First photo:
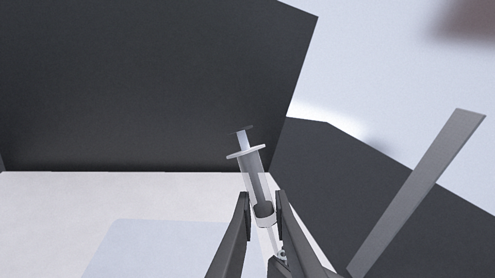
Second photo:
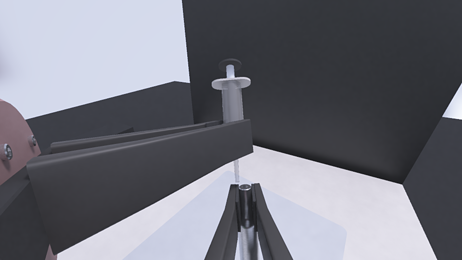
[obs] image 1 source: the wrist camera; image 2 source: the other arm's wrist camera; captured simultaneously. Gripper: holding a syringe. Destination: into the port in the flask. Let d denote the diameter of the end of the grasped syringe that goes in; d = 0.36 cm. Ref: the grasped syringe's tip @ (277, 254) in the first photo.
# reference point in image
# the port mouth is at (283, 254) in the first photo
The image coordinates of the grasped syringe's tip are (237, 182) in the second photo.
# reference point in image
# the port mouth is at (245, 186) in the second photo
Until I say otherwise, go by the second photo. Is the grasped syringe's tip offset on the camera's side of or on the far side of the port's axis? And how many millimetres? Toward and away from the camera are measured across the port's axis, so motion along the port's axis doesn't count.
1.3 mm to the far side

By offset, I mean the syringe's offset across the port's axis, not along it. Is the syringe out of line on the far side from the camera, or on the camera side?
On the far side from the camera, 1.3 mm.

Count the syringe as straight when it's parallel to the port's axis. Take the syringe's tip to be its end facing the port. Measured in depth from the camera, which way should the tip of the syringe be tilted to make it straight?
Away from the camera

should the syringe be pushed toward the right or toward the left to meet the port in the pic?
toward the right
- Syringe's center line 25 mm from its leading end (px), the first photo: (266, 219)
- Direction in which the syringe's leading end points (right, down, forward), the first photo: [0.28, 0.96, 0.01]
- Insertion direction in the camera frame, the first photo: [0.06, 0.97, 0.24]
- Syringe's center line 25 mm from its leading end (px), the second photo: (235, 146)
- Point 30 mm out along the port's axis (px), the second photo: (242, 144)
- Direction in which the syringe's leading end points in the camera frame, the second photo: [0.06, 0.98, -0.18]
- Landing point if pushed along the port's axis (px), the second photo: (237, 186)
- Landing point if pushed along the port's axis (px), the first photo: (277, 258)
